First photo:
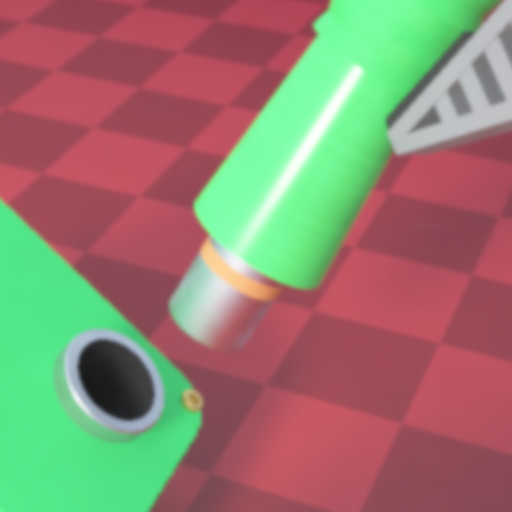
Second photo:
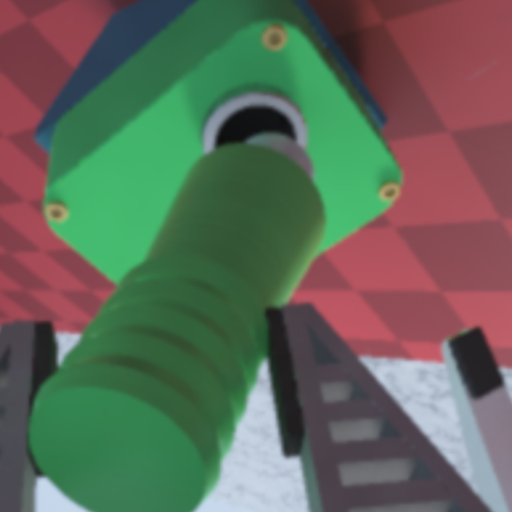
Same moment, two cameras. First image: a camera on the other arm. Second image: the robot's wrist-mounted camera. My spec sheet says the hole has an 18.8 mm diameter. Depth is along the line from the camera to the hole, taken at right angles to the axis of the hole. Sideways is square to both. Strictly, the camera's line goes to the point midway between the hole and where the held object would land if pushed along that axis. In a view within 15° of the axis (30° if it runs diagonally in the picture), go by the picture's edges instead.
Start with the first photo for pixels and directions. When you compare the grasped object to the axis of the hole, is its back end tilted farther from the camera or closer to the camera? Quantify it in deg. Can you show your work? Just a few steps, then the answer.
If it were straight, the grasped object would be seen about 50° from end-on
It's seen about 67° from end-on
Its back end leans 67 - 50 = 17° farther from the camera, so its tip points closer to the camera
So: 17° farther
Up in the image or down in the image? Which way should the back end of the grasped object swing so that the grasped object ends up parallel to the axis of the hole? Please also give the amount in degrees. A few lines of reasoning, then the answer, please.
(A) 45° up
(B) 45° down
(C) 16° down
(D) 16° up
Tip at (205, 326)
50 mm back along its center line: (356, 90)
If it were straight, that would be at (393, 169)
The difference has a component of 86.3 px up in the image
At about 6.28 px/mm, that's 86.3 / 6.28 = 13.7 mm
Its back end leans asin(13.7 / 50) = 16° that way, so its tip points down in the image
So: C
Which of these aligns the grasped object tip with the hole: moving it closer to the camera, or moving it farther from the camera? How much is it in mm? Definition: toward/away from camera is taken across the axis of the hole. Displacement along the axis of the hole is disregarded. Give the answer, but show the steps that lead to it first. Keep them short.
The first photo: tip at (205, 326), hole at (117, 379)
The second photo: tip at (274, 172), hole at (255, 143)
Let g be the gap along the axis, d the offset away from the first photo's camera, and s the offset downward in the first photo
s ≈ 3.1 mm
In the first photo it looks 19.6 mm out along the axis: 0.7 g + 0.72 d - 0.01 s = 19.6
In the second photo it looks 6.3 mm out along the axis: 0.49 g - 0.85 d - 0.19 s = 6.3
Solving: g = 22.8 mm, d = 5.1 mm
So: 5.1 mm closer
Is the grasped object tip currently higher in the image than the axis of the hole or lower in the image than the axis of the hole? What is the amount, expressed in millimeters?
3.1 mm lower
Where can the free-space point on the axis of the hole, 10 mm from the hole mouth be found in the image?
(143, 356)
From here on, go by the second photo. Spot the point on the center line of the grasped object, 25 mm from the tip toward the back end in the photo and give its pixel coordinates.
(242, 230)
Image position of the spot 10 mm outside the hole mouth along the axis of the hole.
(261, 166)
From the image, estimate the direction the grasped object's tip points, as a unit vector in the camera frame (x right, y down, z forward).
[0.27, -0.56, 0.79]
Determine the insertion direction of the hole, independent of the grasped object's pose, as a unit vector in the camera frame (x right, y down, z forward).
[-0.10, -0.66, 0.74]
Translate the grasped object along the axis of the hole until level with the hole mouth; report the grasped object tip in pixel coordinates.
(258, 119)
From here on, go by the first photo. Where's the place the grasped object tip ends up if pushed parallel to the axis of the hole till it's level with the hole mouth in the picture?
(140, 380)
